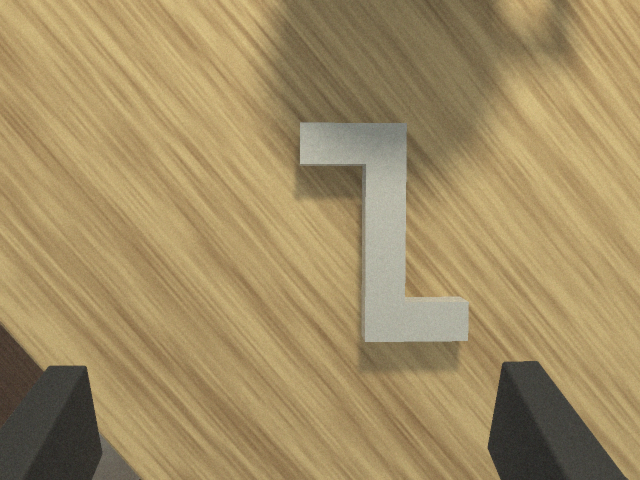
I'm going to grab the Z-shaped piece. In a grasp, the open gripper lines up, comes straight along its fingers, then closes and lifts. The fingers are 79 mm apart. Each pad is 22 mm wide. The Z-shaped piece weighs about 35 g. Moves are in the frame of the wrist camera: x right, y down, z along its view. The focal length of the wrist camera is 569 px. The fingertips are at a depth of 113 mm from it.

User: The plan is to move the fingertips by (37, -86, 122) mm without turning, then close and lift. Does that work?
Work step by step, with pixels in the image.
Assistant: Open fingertips: (303, 112) and (494, 114)
Their height above the table: 28 mm
Way in: clear.
Between the pads: nothing. They close 11 mm short of it.
Answer: No
